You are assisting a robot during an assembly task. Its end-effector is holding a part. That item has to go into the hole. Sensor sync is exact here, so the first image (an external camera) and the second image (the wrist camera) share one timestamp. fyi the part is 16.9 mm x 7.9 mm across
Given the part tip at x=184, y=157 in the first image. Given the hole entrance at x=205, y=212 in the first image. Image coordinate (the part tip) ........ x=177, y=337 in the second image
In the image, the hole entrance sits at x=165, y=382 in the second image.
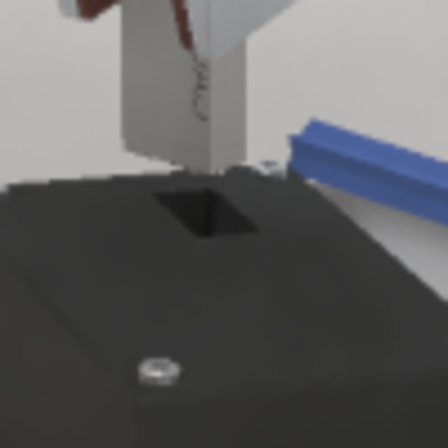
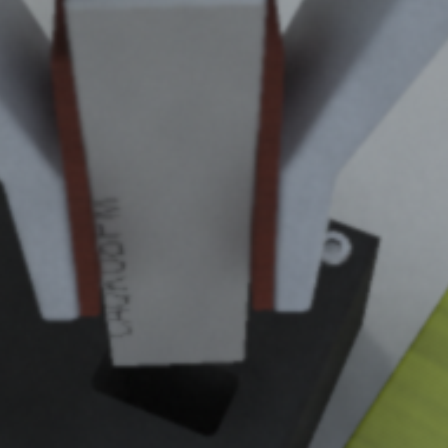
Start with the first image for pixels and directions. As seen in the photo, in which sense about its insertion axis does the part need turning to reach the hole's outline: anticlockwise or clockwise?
clockwise

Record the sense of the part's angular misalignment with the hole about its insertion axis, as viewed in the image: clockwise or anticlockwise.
anticlockwise

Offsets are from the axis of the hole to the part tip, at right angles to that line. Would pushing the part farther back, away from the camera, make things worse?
No

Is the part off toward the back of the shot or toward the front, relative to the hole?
Toward the front

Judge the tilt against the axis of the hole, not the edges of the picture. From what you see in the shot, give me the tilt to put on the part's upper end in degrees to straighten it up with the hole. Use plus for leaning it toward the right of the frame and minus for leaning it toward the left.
3°

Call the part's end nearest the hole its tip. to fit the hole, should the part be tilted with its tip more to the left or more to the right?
left
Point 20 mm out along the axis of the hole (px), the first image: x=213, y=77
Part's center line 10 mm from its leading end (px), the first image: x=183, y=89
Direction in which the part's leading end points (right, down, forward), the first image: [0.02, 0.94, 0.33]
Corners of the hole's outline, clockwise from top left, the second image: x=118, y=326, x=243, y=377, x=213, y=440, x=87, y=387
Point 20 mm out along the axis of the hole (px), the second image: x=157, y=320
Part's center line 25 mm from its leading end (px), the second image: x=174, y=236
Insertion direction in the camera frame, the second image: [0.01, 0.43, 0.90]
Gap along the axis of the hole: 0.8 cm
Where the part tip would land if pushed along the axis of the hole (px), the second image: x=180, y=362
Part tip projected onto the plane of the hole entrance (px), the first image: x=181, y=212
